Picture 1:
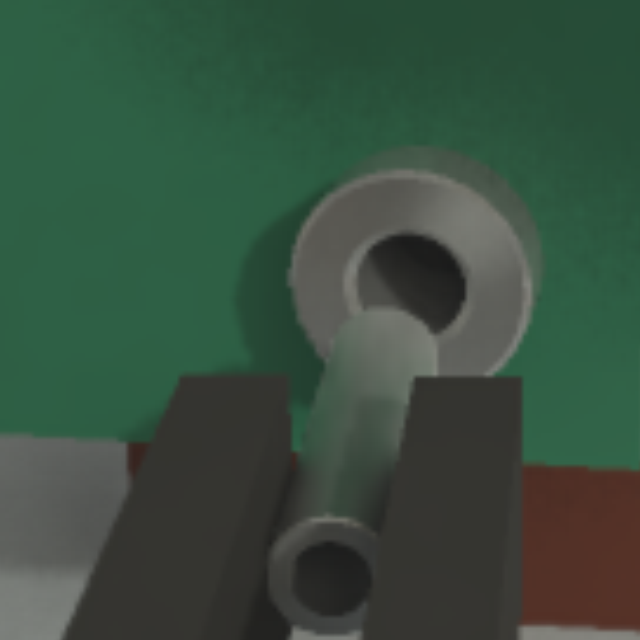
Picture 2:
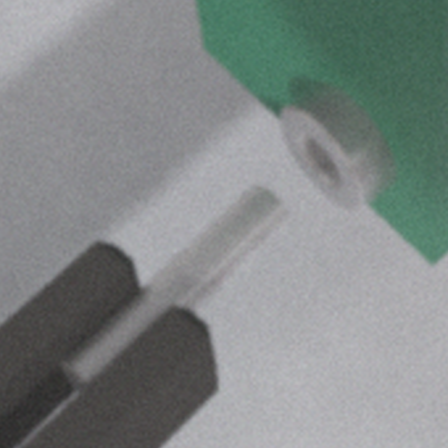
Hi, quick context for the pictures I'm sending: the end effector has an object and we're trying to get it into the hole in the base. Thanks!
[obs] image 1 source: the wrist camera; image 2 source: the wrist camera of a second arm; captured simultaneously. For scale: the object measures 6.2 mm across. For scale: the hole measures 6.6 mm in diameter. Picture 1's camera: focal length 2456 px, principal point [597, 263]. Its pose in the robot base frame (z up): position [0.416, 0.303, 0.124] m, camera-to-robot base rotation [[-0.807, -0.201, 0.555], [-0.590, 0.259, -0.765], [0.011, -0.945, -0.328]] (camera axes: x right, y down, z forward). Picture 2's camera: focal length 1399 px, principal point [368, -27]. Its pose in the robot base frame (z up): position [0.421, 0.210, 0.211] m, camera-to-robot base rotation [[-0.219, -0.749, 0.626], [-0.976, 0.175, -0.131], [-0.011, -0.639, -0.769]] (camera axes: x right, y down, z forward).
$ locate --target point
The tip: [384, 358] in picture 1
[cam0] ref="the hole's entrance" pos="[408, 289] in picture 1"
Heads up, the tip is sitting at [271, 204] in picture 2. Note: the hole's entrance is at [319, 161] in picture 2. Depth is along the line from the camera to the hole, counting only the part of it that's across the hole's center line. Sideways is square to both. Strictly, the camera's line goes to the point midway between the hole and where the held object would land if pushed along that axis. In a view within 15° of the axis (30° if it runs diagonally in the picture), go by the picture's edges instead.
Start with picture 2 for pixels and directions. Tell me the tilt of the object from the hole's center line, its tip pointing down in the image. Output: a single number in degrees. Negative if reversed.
-5
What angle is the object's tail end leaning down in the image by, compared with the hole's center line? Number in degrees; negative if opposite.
5
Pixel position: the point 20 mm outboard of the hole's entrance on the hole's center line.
[179, 268]
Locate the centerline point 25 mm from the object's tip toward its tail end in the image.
[104, 362]
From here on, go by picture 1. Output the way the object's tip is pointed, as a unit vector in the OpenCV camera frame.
[0.00, -0.32, 0.95]
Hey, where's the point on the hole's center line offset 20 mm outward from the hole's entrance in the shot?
[337, 419]
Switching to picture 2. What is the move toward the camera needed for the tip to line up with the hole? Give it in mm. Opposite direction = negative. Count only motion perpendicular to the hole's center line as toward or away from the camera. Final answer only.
1.5
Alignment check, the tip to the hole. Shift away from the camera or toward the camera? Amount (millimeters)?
Toward, 1.5 mm
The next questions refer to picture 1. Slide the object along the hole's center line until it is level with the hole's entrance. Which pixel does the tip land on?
[407, 315]
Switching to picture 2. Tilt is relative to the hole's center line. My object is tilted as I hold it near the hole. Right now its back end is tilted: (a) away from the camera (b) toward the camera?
b
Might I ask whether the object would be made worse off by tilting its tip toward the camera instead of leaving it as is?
No
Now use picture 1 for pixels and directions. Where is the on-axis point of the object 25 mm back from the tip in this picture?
[338, 547]
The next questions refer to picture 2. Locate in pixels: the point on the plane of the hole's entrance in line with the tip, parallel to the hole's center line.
[318, 168]
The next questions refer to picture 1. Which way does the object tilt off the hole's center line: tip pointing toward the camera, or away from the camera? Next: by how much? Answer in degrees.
Away, 3°
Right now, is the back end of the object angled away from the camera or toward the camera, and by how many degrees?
Toward the camera, 3 degrees
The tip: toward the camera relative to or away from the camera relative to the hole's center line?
Away
